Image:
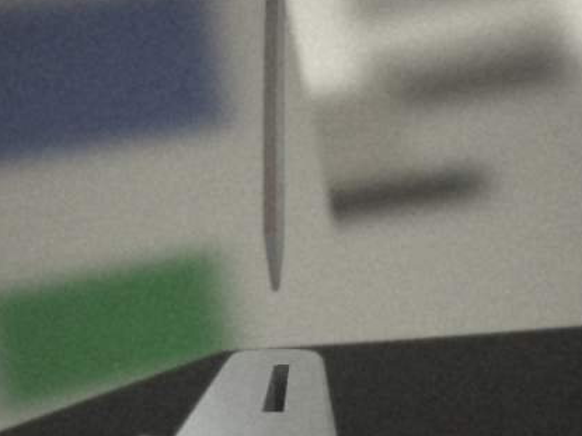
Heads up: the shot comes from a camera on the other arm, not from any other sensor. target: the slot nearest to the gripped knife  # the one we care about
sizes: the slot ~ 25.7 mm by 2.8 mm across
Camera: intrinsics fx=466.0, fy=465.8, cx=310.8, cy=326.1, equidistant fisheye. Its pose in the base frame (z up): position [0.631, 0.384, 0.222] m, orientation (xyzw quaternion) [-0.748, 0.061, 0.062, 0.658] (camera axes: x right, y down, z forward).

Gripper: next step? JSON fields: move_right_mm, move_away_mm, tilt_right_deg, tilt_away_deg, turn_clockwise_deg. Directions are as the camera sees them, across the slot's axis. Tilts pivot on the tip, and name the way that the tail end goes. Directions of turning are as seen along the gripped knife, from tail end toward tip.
{"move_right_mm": 0.0, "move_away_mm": 0.0, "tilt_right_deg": 0, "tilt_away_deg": 0, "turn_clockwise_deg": 0}

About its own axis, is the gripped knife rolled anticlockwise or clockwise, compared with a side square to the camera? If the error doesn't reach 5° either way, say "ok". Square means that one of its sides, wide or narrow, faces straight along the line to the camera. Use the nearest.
ok

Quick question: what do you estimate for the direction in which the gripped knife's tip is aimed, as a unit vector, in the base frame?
[-0.17, 0.03, -0.99]

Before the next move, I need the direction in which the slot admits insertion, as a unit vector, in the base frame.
[-0.17, 0.03, -0.99]

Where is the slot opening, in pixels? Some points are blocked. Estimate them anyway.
[278, 384]

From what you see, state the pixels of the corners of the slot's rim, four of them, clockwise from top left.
[274, 364], [289, 364], [283, 412], [261, 412]

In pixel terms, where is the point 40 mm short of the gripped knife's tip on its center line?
[276, 38]

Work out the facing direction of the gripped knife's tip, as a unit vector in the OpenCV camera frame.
[0.01, 0.99, 0.16]

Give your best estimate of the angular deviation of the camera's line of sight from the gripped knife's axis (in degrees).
86°

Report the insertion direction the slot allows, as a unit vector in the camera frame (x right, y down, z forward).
[0.01, 0.99, 0.16]

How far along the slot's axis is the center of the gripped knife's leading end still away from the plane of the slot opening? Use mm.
14.8 mm

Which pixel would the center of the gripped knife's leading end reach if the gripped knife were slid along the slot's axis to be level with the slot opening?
[278, 384]

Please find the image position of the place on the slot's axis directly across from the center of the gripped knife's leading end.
[276, 289]

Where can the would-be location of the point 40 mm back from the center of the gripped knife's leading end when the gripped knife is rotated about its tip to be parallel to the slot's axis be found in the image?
[276, 38]
